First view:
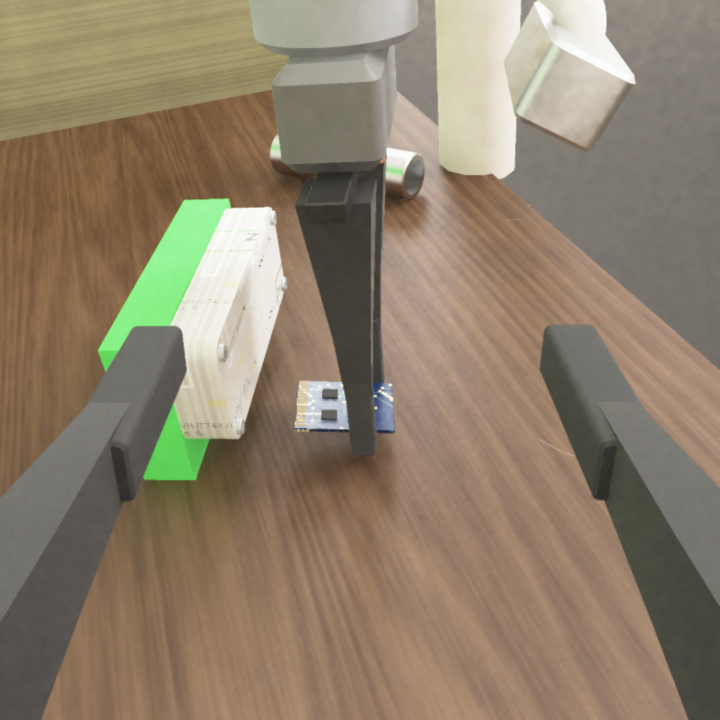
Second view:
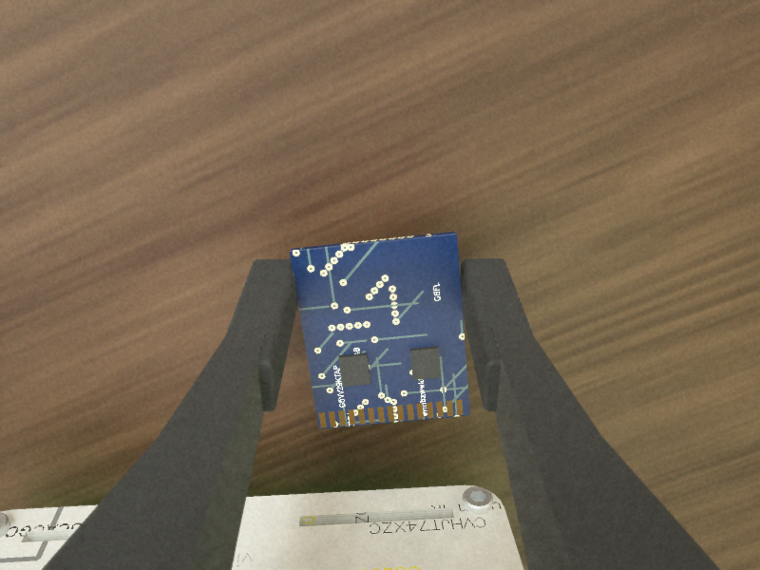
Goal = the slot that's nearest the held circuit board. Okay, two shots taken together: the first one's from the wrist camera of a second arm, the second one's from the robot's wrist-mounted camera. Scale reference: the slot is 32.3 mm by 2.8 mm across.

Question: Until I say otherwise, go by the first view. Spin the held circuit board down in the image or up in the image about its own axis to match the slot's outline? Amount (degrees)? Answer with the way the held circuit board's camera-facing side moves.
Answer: 4.2 degrees down
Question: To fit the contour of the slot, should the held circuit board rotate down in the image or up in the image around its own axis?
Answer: down
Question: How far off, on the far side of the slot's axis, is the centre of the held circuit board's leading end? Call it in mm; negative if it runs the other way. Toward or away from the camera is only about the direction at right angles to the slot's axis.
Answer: 1.4
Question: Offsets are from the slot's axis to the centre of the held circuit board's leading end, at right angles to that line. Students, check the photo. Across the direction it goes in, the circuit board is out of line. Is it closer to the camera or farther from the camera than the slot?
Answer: Farther
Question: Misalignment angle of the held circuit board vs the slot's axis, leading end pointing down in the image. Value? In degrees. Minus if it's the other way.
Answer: -1.6
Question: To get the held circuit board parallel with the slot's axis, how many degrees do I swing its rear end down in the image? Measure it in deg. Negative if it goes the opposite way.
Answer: -1.6
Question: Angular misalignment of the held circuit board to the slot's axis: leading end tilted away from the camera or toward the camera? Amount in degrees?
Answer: 8.9 degrees toward
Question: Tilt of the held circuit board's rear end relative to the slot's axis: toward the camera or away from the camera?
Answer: away
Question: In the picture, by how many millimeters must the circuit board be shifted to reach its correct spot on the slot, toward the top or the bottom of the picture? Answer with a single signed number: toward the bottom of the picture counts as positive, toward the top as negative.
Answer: -8.0 mm
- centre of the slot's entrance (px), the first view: (248, 385)
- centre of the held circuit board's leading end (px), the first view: (296, 405)
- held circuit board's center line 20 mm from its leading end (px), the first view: (346, 406)
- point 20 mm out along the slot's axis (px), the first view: (297, 385)
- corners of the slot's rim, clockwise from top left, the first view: (255, 357), (256, 363), (240, 414), (239, 409)
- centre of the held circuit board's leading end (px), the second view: (394, 420)
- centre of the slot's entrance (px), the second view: (376, 517)
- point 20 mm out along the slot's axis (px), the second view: (376, 442)
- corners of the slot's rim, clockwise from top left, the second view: (299, 516), (451, 507), (454, 517), (299, 526)
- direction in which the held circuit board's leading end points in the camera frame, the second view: [0.11, 0.93, 0.36]
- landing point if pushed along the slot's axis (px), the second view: (393, 491)
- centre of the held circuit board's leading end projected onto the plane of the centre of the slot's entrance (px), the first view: (249, 405)
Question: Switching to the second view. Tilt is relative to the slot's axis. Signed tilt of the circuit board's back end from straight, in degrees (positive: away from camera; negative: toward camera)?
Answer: +6.6°
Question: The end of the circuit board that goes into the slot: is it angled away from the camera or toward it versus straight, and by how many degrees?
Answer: Toward the camera, 6.6°
